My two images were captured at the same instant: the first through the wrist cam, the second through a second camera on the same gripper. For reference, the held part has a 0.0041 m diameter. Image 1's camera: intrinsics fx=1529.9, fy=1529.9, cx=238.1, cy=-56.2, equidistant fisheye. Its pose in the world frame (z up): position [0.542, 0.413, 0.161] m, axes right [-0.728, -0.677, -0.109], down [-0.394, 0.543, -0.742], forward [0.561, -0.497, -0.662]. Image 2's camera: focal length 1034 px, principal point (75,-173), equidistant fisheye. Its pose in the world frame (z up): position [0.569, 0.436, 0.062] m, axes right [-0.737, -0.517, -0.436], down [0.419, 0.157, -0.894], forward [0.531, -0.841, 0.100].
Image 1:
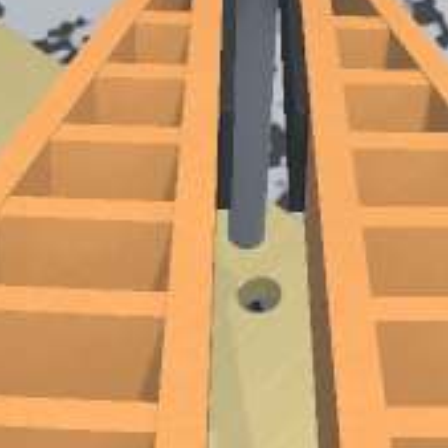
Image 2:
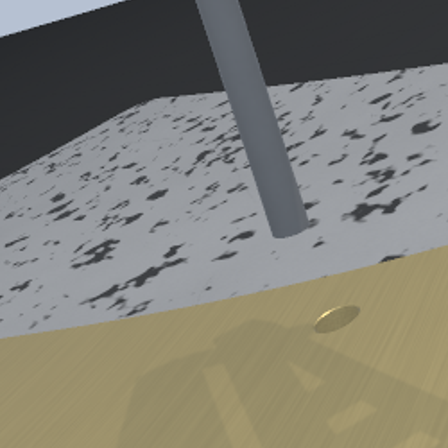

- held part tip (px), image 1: (246,234)
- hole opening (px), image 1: (259,294)
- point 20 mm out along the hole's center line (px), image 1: (241,188)
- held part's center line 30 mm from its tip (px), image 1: (254,50)
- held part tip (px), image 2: (291,229)
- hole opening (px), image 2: (336,318)
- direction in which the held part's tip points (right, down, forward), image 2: [0.31, 0.94, -0.11]
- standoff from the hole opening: 11.9 mm
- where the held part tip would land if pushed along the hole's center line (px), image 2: (334,320)
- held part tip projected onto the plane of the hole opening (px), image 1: (256,295)

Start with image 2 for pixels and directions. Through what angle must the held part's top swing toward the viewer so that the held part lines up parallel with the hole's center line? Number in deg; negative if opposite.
+1

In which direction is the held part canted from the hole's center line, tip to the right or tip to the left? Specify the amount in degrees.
left, 8°

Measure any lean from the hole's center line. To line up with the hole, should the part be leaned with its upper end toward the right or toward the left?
Its upper end should be leaned toward the left.

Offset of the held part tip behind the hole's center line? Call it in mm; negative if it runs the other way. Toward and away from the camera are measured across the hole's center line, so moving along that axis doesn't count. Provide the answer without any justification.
-0.2

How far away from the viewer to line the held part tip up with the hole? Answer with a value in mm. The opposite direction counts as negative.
+0.2
